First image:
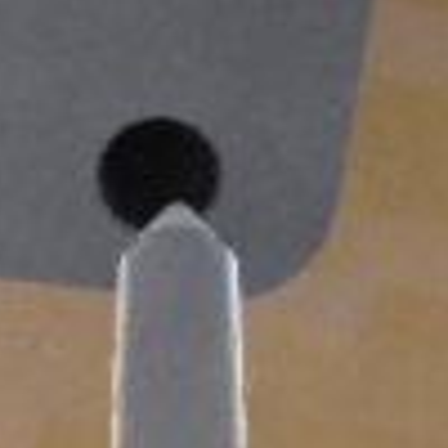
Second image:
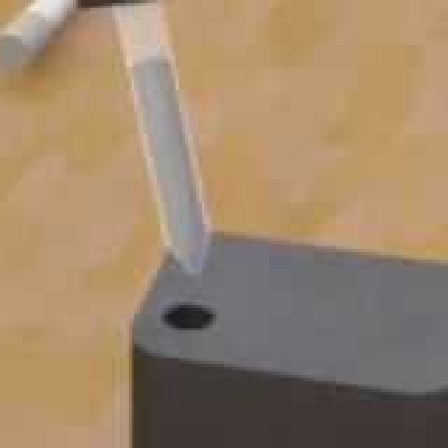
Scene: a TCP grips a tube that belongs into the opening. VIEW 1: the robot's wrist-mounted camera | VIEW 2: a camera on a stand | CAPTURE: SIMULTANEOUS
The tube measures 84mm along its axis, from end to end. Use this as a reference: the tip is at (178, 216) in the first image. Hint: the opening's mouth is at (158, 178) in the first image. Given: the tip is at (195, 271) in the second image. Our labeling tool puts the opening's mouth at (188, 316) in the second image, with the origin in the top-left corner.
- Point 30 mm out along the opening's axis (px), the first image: (164, 335)
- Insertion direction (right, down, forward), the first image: [-0.02, -0.50, 0.87]
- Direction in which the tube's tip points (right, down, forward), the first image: [0.00, -0.65, 0.76]
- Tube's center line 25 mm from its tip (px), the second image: (172, 163)
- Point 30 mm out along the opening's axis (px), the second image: (189, 189)
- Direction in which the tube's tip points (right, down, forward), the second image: [0.25, 0.82, 0.51]
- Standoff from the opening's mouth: 12 mm
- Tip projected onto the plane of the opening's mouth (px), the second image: (195, 320)
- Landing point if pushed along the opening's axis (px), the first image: (175, 161)
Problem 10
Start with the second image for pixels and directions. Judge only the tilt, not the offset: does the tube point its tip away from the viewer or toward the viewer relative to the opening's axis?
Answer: Toward
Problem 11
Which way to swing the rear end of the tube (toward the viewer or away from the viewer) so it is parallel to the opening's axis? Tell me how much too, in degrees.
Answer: Toward, 3 degrees
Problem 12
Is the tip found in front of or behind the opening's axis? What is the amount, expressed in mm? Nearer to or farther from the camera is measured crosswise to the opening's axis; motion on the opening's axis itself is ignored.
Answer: In front, 2 mm
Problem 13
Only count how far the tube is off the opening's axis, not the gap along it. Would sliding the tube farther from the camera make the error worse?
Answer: No
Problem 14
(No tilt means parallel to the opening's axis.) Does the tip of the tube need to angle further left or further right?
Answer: Further left
